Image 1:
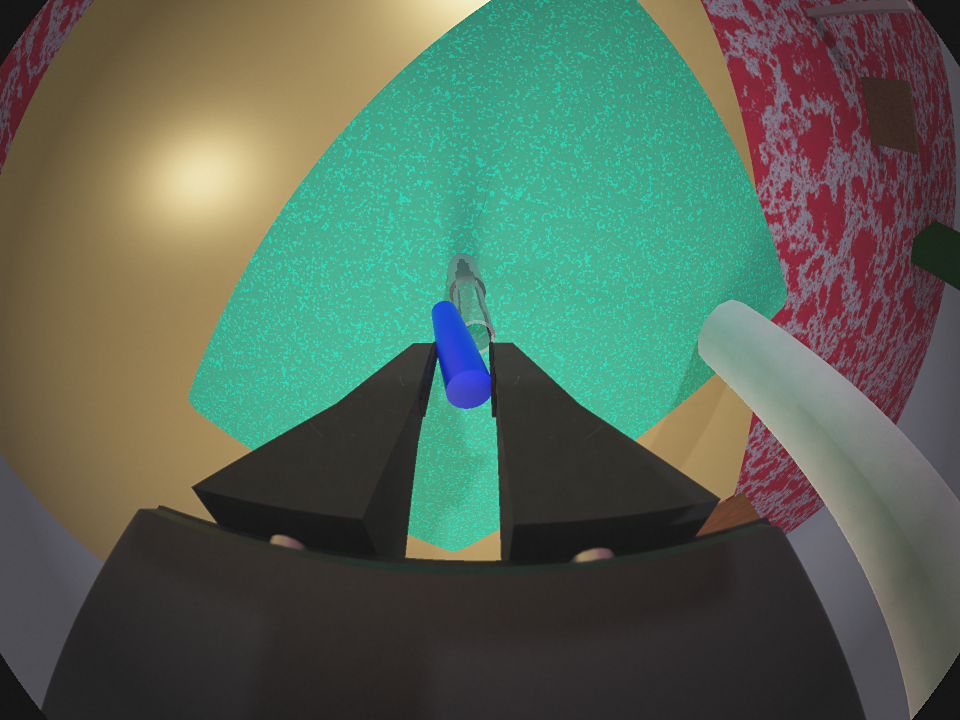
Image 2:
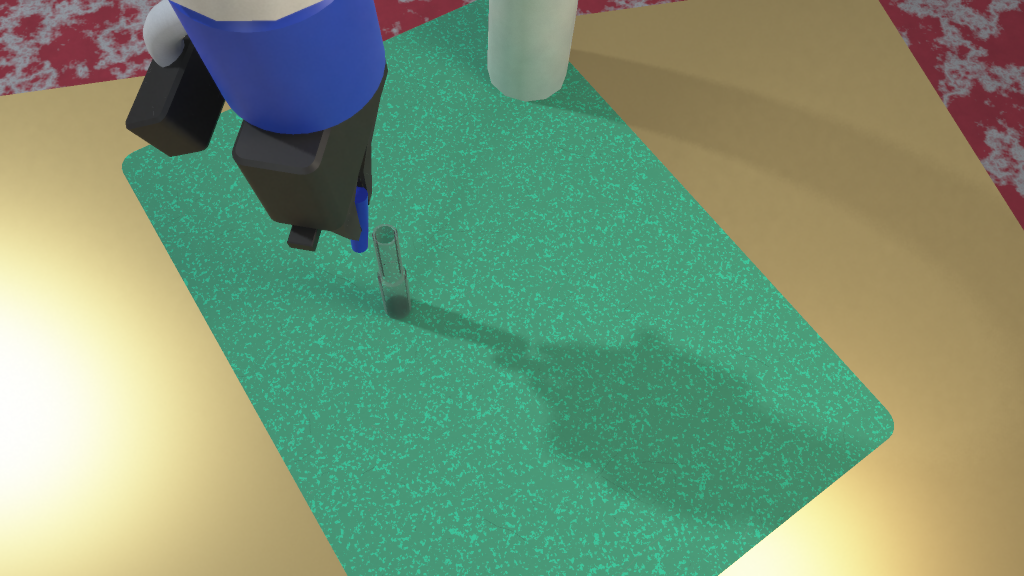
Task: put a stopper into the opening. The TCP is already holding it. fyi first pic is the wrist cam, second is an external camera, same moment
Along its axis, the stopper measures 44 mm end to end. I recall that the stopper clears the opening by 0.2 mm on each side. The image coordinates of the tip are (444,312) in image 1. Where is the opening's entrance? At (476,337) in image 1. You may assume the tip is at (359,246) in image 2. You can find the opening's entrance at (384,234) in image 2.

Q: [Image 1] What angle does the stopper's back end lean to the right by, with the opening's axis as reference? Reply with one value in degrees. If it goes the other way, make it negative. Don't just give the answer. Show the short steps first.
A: Tip at (444,312)
30 mm back along its center line: (459,358)
If it were straight, that would be at (444,355)
The difference has a component of 14.0 px to the right
At about 3.64 px/mm, that's 14.0 / 3.64 = 3.8 mm
Its back end leans asin(3.8 / 30) = 7° that way, so its tip points to the left
=> +7

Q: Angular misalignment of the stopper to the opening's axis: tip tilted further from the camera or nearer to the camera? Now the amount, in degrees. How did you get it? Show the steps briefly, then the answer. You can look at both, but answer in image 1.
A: If it were straight, the stopper would be seen about 23° from end-on
It's seen about 26° from end-on
Its back end leans 26 - 23 = 3° further from the camera, so its tip points nearer to the camera
=> 3 degrees nearer

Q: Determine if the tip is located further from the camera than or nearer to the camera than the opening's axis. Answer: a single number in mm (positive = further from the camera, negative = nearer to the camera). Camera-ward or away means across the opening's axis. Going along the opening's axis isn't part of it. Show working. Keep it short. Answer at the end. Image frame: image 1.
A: Image 1: tip at (444,312), opening at (476,337)
Image 2: tip at (359,246), opening at (384,234)
Let g be the gap along the axis, d the offset away from image 1's camera, and s the offset to the right in image 1
s ≈ -10.4 mm
In image 1 it looks -10.7 mm out along the axis: 0.46 g + 0.88 d + 0.08 s = -10.7
In image 2 it looks -4.1 mm out along the axis: 0.52 g - 0.27 d + 0.81 s = -4.1
Solving: g = 2.0 mm, d = -12.2 mm
=> -12.2
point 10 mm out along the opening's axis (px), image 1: (478,350)
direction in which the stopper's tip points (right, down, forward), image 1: [-0.23, -0.54, 0.81]
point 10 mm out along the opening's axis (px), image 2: (383,225)
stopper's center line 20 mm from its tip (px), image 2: (358,224)
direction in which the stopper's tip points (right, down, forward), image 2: [-0.12, 0.55, 0.82]
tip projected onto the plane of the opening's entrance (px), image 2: (360,248)
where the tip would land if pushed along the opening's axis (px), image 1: (444,310)

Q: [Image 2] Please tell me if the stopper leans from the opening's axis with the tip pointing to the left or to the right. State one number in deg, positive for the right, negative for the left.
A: -5

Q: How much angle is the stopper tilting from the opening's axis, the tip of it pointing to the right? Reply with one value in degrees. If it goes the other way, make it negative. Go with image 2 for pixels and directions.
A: -5
